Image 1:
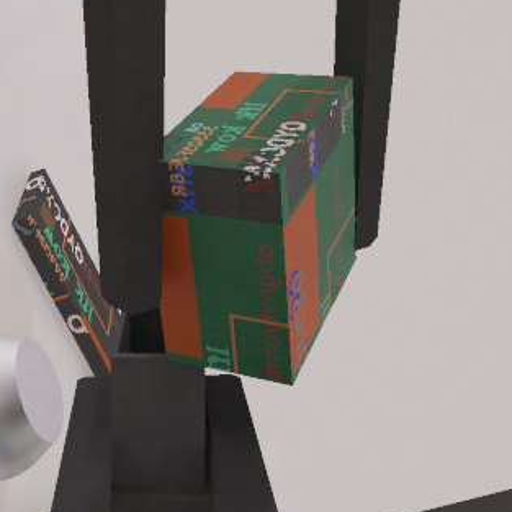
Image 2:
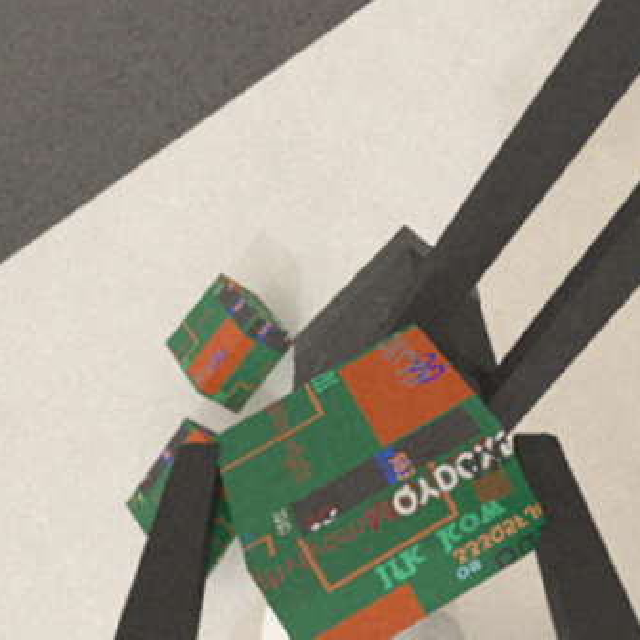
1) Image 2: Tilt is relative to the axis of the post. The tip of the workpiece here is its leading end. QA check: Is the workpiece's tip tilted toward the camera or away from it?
The tip is tilted 6.1° away from the camera.
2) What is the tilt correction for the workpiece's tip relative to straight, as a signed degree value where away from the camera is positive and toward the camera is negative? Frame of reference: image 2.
-6.1°
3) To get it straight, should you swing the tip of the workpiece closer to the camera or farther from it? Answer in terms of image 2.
closer
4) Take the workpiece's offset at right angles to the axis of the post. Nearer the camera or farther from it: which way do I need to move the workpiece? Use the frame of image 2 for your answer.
Farther from it.
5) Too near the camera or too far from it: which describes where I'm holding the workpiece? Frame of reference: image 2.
Too near the camera.
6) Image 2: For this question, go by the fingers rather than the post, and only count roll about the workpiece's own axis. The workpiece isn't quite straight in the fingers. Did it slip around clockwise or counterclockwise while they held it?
It slipped around counterclockwise, 23.9 degrees.
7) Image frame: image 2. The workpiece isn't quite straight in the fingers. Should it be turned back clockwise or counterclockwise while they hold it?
It should be turned back clockwise, 23.9 degrees.
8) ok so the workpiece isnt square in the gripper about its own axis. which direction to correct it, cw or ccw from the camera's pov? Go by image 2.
cw
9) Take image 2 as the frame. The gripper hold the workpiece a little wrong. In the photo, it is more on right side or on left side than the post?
Left side
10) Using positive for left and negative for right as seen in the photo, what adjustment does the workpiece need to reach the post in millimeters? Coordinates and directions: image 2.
-9 mm
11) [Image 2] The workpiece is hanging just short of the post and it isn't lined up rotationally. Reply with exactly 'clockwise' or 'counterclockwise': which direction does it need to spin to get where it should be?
counterclockwise
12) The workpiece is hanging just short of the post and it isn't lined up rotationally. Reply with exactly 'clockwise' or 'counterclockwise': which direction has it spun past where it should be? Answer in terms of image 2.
clockwise
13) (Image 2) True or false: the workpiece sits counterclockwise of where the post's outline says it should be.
False.
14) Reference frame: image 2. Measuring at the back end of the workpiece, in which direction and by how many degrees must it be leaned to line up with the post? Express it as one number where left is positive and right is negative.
+14.4°
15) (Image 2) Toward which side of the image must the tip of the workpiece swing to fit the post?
Right
